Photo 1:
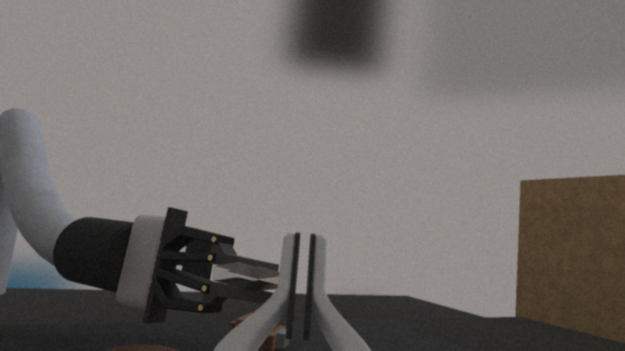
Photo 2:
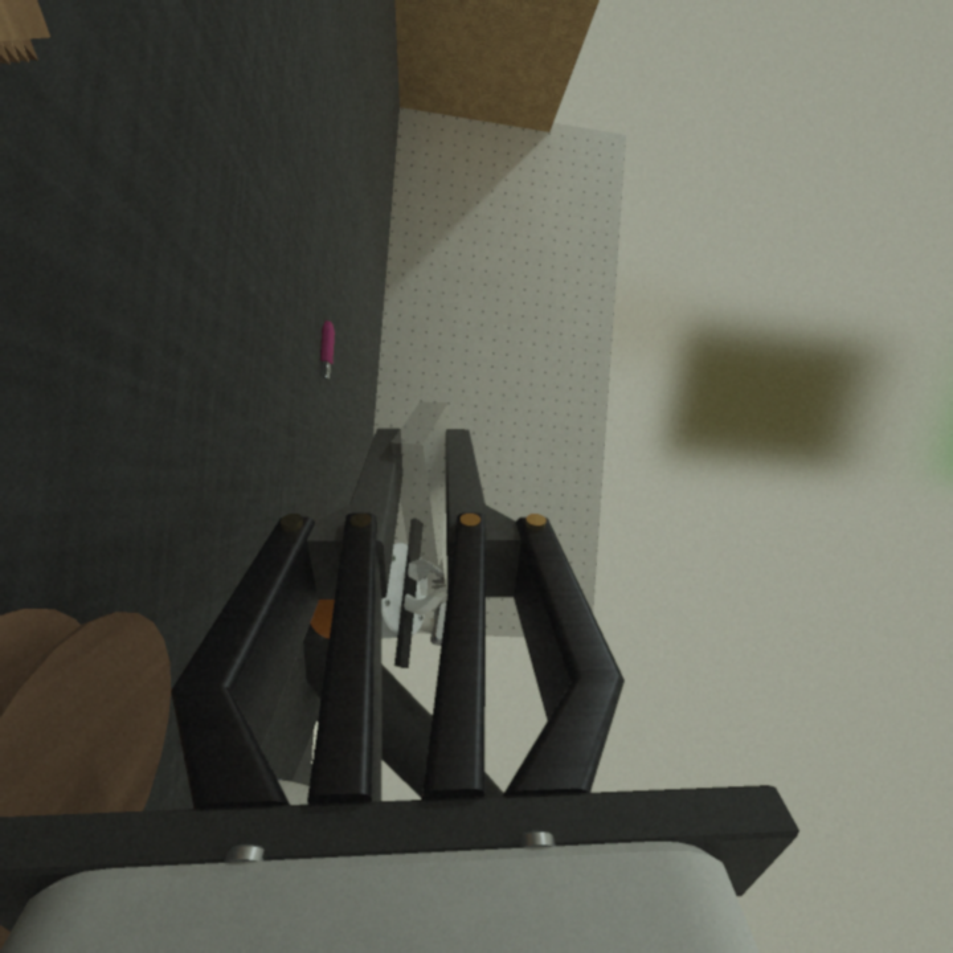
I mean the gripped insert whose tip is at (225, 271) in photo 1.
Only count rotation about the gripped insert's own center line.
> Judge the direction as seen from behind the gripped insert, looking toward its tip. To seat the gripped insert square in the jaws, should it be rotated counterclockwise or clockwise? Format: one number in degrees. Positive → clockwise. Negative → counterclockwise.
-15

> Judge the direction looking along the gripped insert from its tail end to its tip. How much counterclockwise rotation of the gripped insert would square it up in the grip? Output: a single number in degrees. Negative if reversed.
15

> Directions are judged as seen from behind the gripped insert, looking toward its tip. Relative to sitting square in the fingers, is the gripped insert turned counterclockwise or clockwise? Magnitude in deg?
15° clockwise

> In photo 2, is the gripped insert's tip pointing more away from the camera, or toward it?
Away
